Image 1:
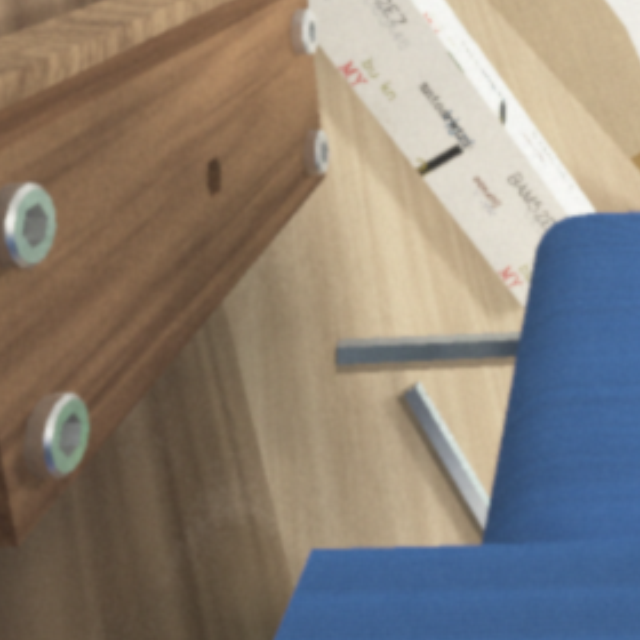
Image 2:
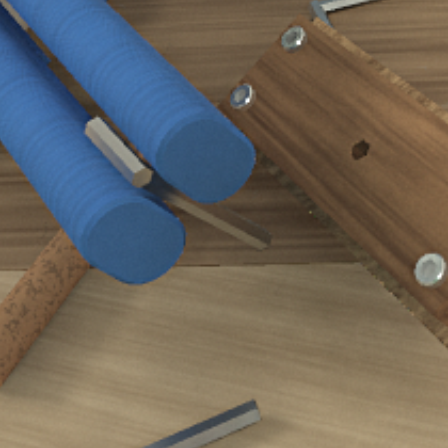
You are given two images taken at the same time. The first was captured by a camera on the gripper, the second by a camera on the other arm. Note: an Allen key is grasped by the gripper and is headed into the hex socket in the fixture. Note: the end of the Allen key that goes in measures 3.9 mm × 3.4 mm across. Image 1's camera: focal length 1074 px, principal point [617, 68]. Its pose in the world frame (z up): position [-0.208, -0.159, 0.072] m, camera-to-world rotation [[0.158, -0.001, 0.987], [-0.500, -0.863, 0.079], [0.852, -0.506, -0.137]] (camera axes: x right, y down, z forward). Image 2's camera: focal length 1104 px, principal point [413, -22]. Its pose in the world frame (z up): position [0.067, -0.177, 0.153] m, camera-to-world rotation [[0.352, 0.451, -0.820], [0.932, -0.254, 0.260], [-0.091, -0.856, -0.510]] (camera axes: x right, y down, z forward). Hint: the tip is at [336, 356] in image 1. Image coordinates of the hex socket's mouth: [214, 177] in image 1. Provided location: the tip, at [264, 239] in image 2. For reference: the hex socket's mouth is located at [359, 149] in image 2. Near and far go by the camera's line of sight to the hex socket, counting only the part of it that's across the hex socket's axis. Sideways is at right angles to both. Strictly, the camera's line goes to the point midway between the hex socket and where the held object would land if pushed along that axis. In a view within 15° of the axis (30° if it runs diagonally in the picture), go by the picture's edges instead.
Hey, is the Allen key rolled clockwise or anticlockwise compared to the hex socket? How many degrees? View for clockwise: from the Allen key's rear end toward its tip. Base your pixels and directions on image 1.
Unclear from this view: probably between 19° clockwise and 13° anticlockwise. A closer look or another angle would help.
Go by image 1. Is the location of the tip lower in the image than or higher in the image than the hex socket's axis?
Lower
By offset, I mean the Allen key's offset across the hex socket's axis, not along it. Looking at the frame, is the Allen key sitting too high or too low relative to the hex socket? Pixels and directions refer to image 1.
Too low
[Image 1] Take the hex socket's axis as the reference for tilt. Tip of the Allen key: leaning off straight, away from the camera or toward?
Toward
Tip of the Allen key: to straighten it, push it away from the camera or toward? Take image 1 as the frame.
Away
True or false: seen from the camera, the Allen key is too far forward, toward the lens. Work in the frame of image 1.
False
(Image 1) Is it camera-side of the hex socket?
No.
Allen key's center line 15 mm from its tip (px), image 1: [466, 350]
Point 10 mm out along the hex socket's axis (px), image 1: [307, 175]
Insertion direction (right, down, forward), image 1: [-1.00, 0.03, 0.02]
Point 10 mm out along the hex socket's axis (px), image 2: [333, 126]
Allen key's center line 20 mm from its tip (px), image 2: [202, 206]
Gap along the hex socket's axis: 9.5 mm
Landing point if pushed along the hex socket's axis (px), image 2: [292, 259]
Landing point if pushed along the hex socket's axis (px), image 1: [256, 358]
